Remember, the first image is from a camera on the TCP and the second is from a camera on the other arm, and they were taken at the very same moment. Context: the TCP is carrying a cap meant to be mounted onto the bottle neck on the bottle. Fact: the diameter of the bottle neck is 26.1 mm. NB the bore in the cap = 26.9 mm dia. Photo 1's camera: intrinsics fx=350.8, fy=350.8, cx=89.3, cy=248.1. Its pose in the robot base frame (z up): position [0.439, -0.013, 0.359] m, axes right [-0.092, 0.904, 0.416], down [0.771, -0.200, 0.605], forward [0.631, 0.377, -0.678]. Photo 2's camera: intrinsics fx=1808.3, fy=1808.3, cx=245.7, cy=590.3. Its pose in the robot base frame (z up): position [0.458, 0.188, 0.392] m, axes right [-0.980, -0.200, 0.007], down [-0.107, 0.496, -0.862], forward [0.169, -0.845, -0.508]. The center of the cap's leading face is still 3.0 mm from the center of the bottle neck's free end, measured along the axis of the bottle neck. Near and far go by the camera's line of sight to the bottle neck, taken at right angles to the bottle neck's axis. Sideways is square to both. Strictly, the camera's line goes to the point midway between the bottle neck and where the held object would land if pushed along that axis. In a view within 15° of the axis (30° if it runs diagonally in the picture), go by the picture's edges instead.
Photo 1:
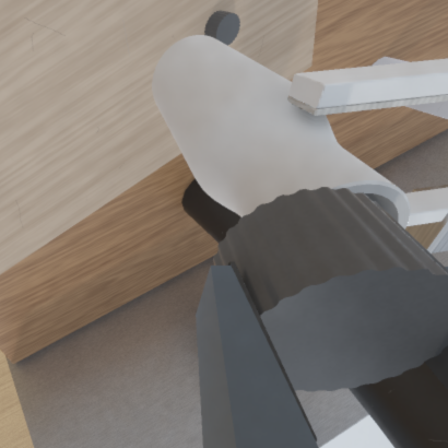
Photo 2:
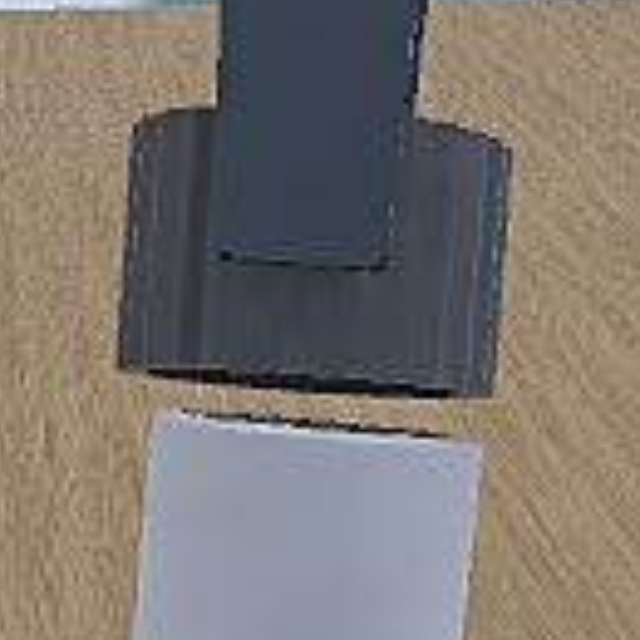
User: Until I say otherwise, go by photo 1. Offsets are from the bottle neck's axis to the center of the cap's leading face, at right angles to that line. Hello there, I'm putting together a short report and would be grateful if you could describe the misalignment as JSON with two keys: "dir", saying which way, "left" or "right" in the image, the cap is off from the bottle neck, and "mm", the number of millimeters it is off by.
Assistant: {"dir": "left", "mm": 8.1}

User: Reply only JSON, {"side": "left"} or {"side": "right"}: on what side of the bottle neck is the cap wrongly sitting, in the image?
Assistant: {"side": "left"}

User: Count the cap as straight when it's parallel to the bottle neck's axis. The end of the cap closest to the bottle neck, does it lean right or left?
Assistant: It leans right.

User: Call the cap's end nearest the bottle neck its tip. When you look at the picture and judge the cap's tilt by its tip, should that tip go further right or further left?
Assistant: The tip should go further left.
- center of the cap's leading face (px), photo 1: (294, 256)
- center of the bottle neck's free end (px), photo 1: (338, 239)
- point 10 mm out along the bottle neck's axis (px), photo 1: (370, 272)
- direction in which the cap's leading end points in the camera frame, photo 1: [0.04, -0.65, 0.76]
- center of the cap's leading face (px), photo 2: (303, 384)
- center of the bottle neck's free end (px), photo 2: (317, 424)
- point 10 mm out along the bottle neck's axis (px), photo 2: (329, 296)
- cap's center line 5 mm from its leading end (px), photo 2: (308, 324)
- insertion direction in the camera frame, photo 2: [-0.09, 0.99, 0.12]
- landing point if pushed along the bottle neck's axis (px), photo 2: (300, 419)
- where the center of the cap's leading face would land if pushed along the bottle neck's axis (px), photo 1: (288, 247)

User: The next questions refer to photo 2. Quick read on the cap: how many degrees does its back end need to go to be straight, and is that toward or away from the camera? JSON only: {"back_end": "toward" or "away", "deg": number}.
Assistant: {"back_end": "toward", "deg": 4}

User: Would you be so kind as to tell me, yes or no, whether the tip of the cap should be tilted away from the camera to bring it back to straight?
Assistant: Yes
